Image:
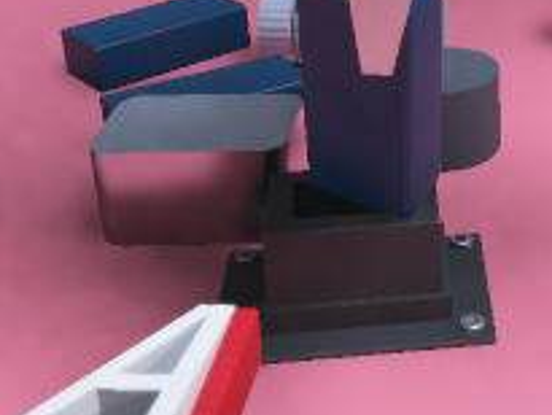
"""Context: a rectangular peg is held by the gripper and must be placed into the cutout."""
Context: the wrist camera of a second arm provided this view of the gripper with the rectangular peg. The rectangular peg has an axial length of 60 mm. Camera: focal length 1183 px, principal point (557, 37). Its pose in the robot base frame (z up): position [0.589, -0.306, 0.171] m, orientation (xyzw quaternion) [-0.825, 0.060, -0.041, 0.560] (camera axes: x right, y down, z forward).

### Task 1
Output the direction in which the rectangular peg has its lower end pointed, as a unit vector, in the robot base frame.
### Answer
[-0.04, 0.28, -0.96]
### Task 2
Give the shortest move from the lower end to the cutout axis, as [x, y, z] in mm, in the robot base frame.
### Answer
[-5.7, 0.4, 0.0]
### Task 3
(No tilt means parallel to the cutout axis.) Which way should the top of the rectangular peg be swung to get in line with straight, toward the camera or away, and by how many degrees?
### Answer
Away from the camera, 16.5°
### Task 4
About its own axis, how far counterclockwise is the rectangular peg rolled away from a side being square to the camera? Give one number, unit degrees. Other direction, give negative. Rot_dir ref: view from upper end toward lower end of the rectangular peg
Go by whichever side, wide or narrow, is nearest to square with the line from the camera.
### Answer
-29.4
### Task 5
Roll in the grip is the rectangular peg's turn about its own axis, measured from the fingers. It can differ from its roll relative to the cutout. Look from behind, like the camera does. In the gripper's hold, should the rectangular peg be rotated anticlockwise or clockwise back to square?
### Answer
It should be rotated anticlockwise by 28.9 degrees.
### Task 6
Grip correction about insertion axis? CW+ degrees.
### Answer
-28.9°
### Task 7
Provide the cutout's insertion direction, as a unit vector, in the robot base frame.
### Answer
[0.00, 0.00, -1.00]
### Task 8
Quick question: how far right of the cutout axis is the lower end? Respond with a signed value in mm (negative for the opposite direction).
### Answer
5.7
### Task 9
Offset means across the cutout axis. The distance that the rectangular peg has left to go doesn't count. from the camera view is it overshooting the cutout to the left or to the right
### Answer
to the right
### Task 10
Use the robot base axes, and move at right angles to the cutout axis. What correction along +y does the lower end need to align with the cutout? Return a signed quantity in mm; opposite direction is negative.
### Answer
0.4
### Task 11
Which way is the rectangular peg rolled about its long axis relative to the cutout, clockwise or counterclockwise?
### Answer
Clockwise
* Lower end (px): (374, 179)
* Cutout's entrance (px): (352, 195)
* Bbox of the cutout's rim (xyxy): [289, 173, 412, 219]
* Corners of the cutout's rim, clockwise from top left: (294, 181), (410, 173), (412, 210), (289, 219)
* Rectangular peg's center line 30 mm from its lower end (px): (372, 84)
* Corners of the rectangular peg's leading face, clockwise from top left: (342, 140), (441, 174), (409, 221), (306, 184)
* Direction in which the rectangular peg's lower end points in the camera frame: [-0.08, 0.79, 0.61]
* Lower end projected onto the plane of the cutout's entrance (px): (375, 194)
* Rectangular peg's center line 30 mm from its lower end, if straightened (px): (367, 65)
